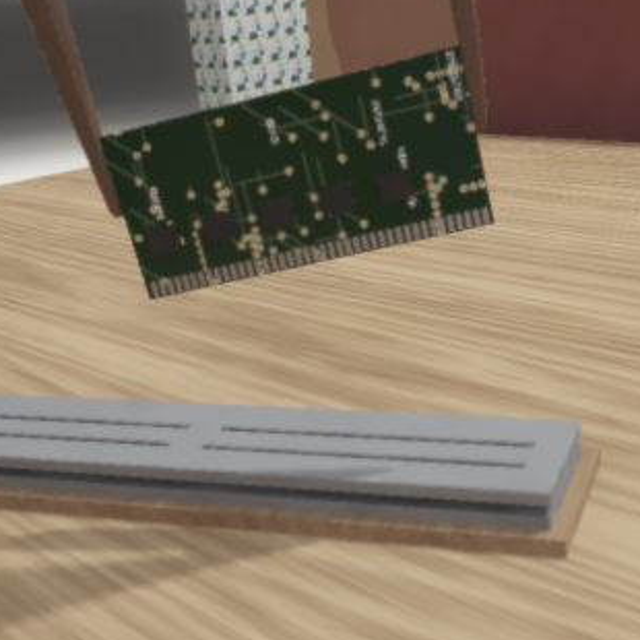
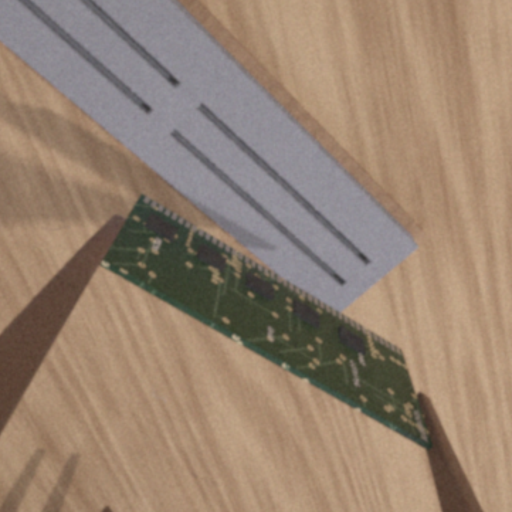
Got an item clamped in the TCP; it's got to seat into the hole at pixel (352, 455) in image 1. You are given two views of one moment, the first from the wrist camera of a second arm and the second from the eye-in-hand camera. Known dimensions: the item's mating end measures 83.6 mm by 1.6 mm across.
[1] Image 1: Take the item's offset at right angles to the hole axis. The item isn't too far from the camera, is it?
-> Yes, it is.
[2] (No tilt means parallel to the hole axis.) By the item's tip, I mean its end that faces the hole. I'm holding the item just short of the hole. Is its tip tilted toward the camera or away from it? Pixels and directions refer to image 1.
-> Toward the camera.
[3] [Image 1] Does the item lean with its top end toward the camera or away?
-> away
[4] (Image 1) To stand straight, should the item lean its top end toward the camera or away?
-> toward
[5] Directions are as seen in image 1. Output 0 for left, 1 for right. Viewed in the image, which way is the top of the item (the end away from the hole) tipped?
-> 0
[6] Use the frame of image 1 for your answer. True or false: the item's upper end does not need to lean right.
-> false
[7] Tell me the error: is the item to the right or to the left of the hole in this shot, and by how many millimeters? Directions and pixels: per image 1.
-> To the left, 3.9 millimeters
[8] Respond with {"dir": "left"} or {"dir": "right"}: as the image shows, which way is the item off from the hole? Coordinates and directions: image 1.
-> {"dir": "left"}
